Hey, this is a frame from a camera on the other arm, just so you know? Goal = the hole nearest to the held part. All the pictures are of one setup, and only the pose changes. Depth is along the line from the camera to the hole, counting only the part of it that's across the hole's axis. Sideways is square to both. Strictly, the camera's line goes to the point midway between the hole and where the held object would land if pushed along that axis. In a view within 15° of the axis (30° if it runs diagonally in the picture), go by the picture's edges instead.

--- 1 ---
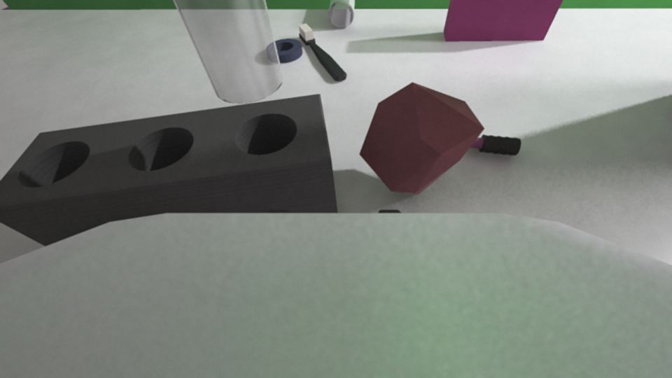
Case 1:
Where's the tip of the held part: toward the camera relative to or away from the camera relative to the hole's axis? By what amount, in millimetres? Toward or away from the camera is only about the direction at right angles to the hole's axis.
0.0 mm
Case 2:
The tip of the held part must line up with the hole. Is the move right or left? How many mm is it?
0.0 mm

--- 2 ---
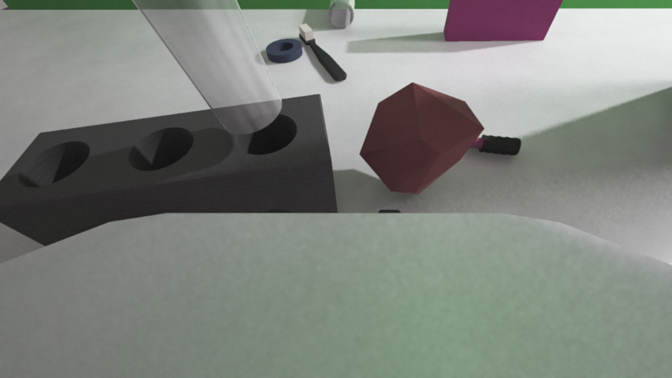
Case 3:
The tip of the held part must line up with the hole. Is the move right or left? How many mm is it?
2.8 mm right

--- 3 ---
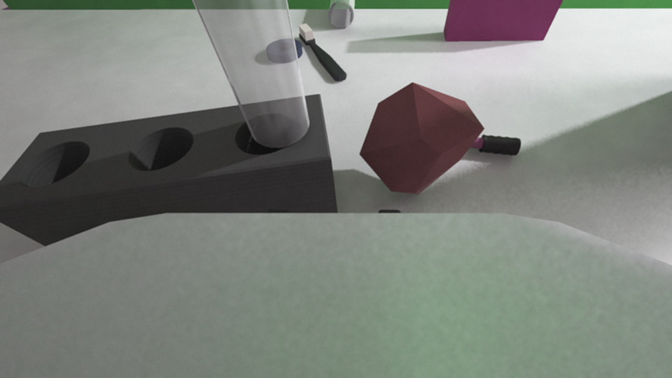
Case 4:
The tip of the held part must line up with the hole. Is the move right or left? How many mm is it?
7.6 mm left

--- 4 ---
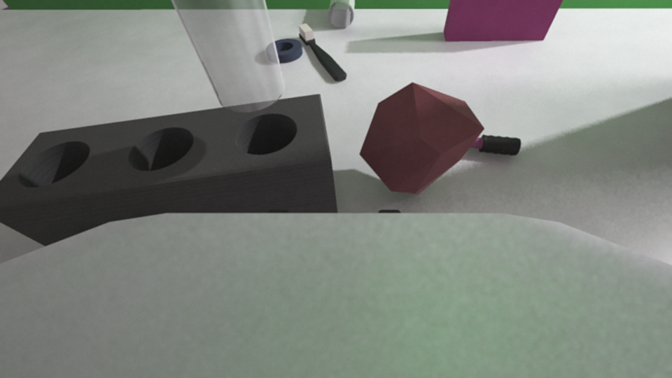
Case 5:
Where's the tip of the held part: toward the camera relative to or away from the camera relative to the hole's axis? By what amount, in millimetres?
0.3 mm away
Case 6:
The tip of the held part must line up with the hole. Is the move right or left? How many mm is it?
0.1 mm right

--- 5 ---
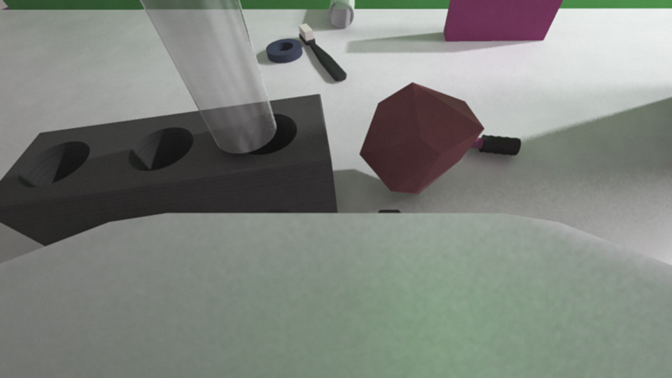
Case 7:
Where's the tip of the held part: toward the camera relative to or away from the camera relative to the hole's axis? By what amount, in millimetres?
1.4 mm toward
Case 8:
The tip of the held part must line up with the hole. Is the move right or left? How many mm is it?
8.7 mm right

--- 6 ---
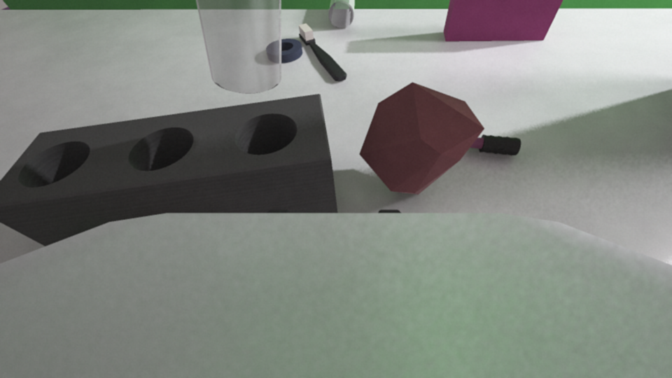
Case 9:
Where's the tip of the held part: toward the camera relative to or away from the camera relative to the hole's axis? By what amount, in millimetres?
4.4 mm away

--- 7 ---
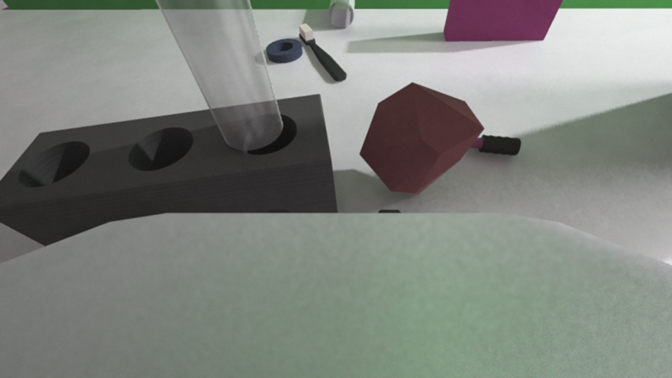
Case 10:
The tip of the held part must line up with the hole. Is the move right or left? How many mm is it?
5.1 mm right
